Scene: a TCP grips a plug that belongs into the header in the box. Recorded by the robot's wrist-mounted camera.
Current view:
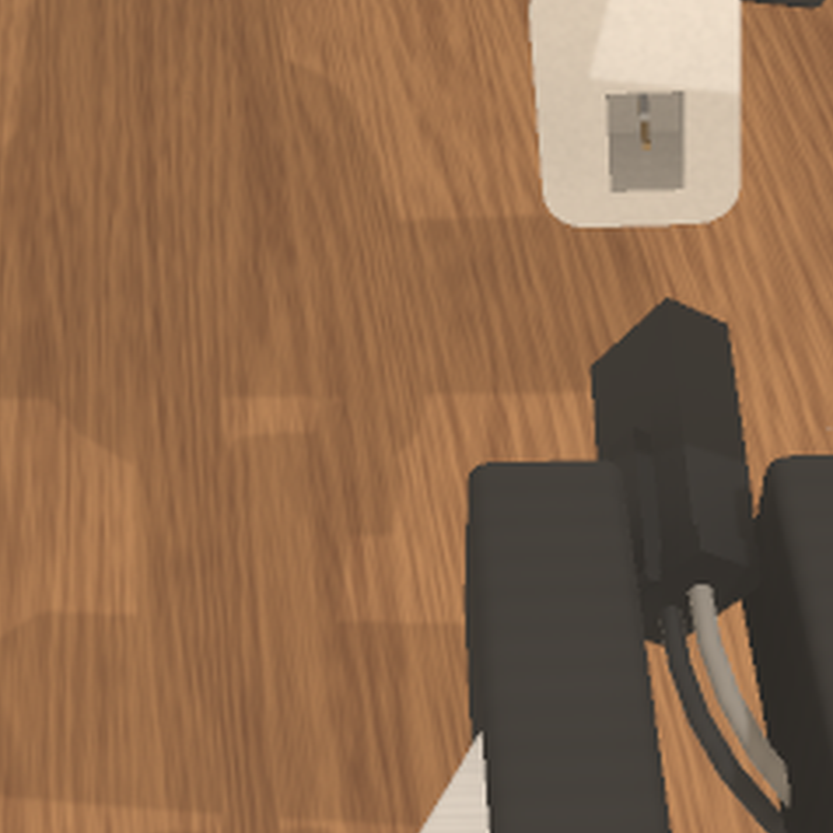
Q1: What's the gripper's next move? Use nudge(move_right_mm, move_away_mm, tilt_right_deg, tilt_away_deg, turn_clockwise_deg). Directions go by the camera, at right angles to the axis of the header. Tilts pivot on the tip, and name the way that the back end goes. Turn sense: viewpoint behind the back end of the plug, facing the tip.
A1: nudge(0.1, -1.3, -2, -9, -38)

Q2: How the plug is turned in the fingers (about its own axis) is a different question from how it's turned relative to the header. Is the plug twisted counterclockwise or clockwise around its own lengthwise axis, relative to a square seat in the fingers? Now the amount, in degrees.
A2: Clockwise, 31.6°
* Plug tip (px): (657, 342)
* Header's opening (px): (646, 142)
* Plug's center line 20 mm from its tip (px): (683, 582)
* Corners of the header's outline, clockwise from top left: (606, 94), (683, 91), (684, 189), (610, 192)
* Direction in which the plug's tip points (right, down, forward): [0.02, -0.77, 0.64]
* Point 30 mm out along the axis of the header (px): (662, 398)
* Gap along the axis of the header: 22.7 mm
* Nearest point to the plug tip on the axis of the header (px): (658, 328)
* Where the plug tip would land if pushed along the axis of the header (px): (646, 156)
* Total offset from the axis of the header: 1.3 mm
